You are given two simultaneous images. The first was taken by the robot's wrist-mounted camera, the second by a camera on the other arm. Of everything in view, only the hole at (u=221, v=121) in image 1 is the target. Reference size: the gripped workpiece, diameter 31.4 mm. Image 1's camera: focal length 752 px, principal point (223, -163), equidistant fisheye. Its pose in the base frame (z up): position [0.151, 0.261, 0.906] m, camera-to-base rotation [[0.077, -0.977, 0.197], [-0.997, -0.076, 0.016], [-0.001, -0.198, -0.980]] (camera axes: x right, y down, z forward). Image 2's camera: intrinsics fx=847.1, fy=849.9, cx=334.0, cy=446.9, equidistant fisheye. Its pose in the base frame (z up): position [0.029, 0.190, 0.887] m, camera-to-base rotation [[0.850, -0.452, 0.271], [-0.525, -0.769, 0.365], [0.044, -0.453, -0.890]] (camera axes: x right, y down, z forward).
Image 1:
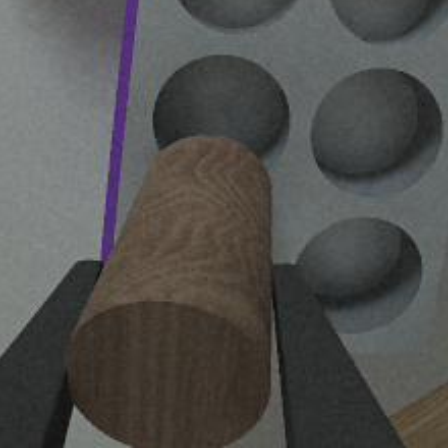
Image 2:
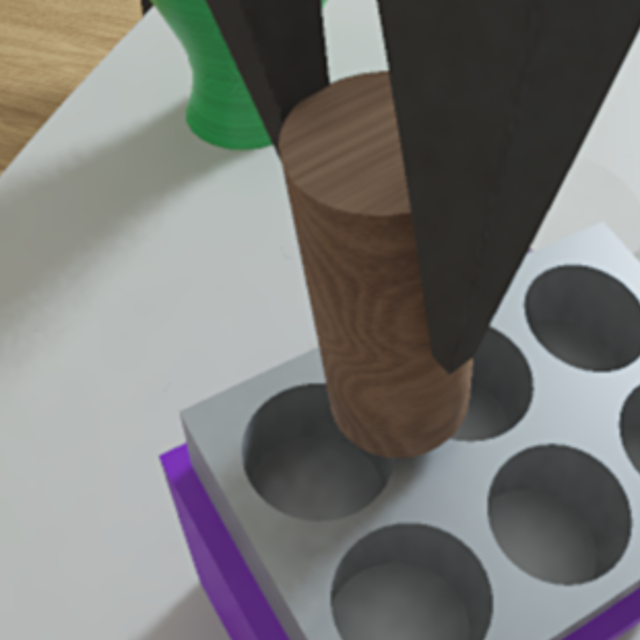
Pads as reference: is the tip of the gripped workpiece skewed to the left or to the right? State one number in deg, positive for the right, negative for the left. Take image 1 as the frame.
4

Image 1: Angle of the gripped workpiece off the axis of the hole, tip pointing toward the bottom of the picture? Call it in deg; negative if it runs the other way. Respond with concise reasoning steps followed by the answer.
Tip at (208, 193)
50 mm back along its center line: (185, 293)
If it were straight, that would be at (202, 265)
The difference has a component of 29.8 px toward the bottom of the picture
At about 4.81 px/mm, that's 29.8 / 4.81 = 6.2 mm
Its tail end leans asin(6.2 / 50) = 7° that way, so its tip points toward the top of the picture
Answer: -7

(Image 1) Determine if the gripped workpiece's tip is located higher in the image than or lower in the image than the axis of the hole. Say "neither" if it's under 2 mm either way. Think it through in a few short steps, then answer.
Tip at (208, 193), hole at (221, 121)
Gap along the axis ≈ 4.2 mm
Pushed straight in, it lands at (208, 189)
Its miss has a component of 67.3 px toward the bottom of the picture
Scale that way ≈ 3.81 px/mm
Offset = 67.3 / 3.81 = 17.7 mm
Answer: Lower

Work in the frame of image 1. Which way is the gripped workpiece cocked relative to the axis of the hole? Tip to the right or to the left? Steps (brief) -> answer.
Tip at (208, 193)
50 mm back along its center line: (185, 293)
If it were straight, that would be at (202, 265)
The difference has a component of 16.8 px to the left
At about 5.51 px/mm, that's 16.8 / 5.51 = 3.0 mm
Its tail end leans asin(3.0 / 50) = 3° that way, so its tip points to the right
Answer: Right
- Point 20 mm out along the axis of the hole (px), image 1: (221, 137)
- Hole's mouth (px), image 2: (464, 377)
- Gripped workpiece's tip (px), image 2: (399, 394)
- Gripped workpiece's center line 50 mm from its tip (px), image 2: (391, 256)
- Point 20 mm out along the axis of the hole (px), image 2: (480, 328)
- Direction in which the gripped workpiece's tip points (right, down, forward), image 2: [0.09, 0.43, 0.90]
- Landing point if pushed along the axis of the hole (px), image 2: (397, 404)
